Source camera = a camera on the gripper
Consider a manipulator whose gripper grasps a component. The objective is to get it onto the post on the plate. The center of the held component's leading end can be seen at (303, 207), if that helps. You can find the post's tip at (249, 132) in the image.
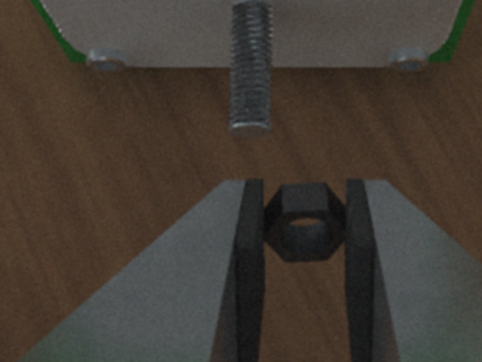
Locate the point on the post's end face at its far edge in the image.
(250, 138)

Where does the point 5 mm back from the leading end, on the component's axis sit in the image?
(306, 236)

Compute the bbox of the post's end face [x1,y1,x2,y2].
[228, 125, 270, 138]

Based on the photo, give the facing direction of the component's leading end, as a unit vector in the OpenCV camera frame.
[-0.06, -0.66, 0.75]

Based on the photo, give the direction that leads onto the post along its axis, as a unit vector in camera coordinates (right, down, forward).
[0.00, -0.95, 0.31]

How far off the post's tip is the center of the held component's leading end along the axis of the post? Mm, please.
10.7 mm

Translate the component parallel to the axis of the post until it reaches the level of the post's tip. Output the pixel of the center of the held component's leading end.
(303, 130)

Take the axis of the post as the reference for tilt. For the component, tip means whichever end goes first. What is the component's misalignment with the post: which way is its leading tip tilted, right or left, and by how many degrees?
Left, 2.4 degrees

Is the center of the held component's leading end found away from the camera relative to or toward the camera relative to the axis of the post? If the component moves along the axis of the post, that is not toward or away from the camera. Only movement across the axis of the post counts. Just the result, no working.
toward

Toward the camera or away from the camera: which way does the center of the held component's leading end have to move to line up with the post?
away

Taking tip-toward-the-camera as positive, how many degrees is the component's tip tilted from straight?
-30.6 degrees

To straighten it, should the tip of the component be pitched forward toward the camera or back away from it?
The tip should be pitched forward toward the camera.
